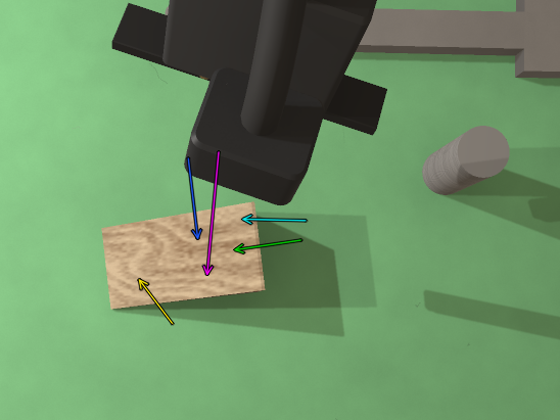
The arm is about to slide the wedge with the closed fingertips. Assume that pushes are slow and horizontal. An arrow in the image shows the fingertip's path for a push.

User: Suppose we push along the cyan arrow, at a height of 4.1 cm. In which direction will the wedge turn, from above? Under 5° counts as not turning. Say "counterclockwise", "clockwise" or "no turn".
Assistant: counterclockwise
